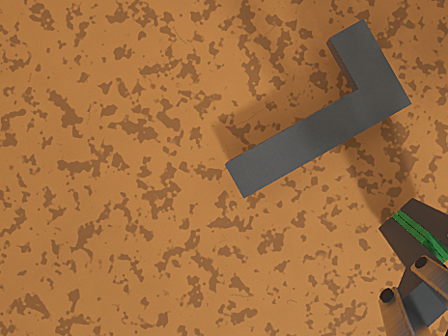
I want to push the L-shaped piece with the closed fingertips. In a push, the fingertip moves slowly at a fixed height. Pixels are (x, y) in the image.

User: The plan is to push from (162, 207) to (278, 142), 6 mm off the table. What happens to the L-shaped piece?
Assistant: It slides along with almost no turn.
